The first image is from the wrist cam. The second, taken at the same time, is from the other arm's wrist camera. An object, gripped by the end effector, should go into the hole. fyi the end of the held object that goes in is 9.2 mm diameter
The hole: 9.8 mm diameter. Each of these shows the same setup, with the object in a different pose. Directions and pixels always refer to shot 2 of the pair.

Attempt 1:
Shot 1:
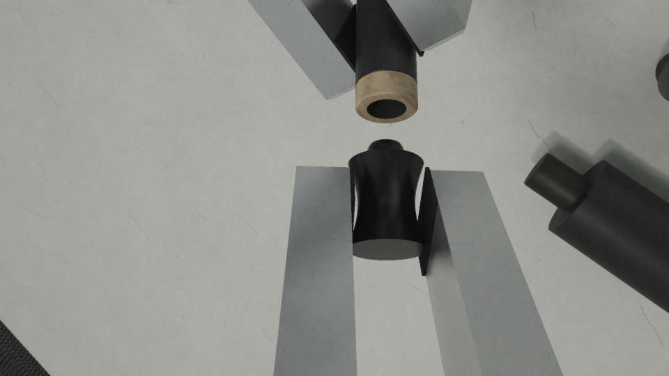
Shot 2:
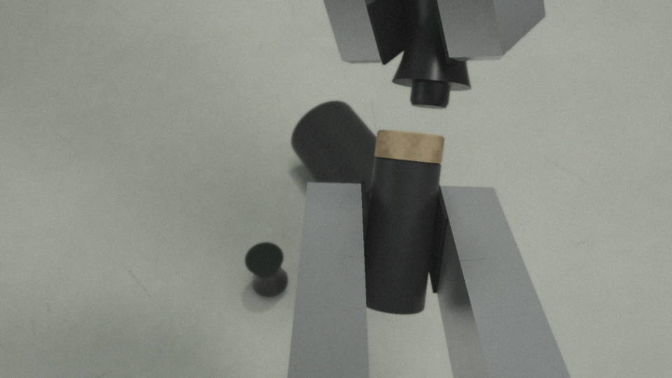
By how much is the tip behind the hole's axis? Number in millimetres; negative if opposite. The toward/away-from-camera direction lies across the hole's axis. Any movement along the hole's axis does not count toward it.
6
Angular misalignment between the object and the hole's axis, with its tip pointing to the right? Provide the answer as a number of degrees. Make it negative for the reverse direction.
0
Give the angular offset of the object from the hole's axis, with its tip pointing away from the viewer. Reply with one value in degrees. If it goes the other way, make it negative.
0
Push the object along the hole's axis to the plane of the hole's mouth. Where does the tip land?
(425, 135)
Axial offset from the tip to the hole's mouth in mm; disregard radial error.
7 mm

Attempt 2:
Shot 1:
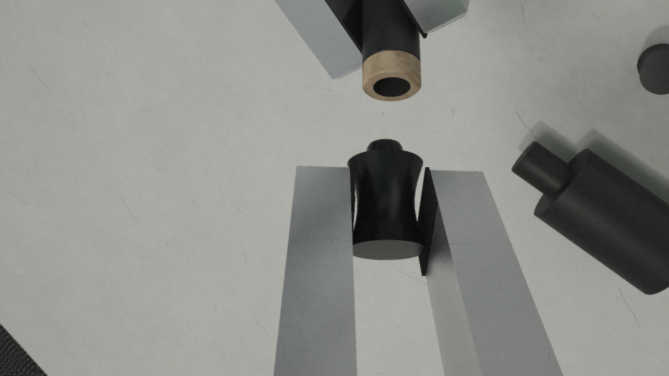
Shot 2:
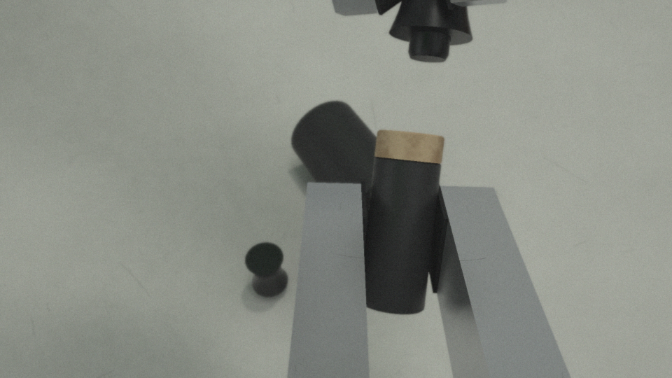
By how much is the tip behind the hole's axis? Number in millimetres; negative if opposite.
-1
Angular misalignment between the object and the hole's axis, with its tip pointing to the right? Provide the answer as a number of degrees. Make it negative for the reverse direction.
0
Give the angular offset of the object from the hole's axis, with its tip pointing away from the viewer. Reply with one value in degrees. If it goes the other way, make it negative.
-1
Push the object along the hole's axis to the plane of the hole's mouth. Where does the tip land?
(419, 134)
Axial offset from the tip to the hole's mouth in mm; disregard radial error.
17 mm

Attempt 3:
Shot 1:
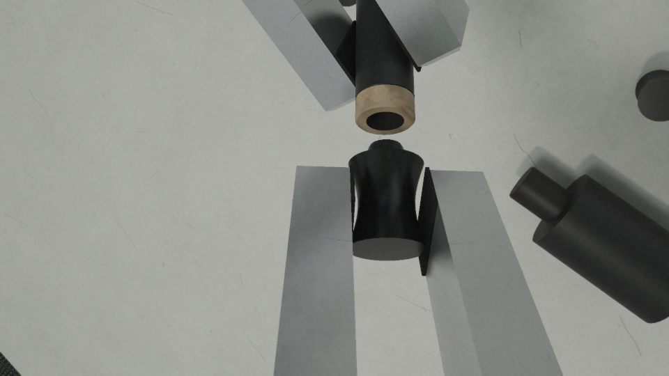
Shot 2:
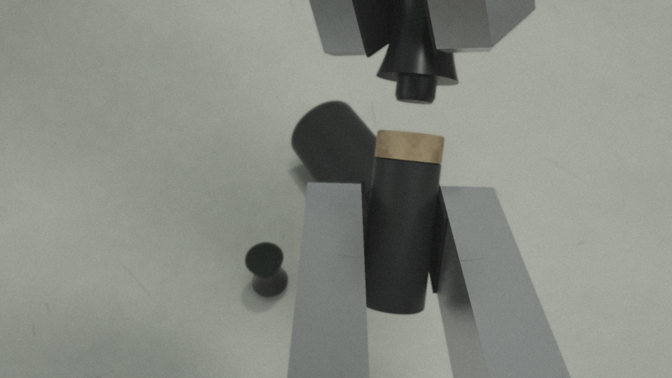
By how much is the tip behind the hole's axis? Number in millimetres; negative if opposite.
0
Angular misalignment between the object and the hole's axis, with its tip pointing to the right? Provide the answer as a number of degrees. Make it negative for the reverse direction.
0
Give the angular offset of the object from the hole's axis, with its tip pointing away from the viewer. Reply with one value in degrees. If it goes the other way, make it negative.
0
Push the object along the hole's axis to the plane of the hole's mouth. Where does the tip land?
(410, 133)
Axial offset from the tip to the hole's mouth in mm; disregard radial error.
7 mm

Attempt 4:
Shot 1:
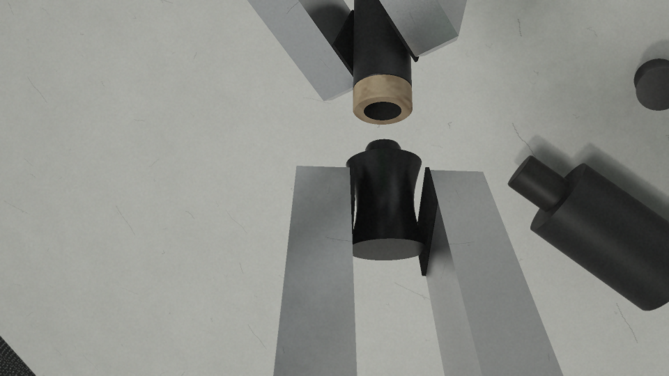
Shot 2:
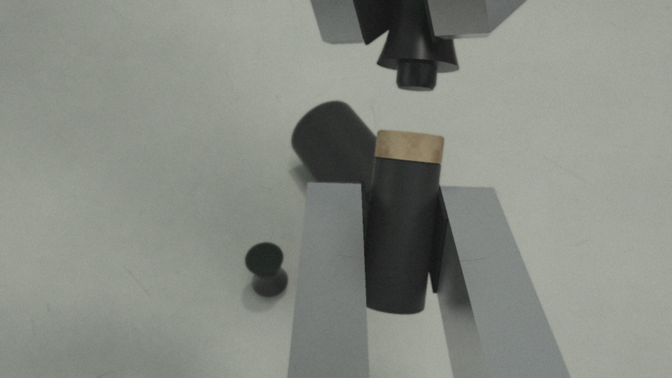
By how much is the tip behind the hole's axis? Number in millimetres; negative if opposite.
0
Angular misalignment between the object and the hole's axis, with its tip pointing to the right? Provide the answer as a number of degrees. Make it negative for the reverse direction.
1
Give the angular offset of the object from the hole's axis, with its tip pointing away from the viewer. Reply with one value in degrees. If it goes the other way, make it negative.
-1
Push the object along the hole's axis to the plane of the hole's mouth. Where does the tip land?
(410, 133)
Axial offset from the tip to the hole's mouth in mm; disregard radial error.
10 mm
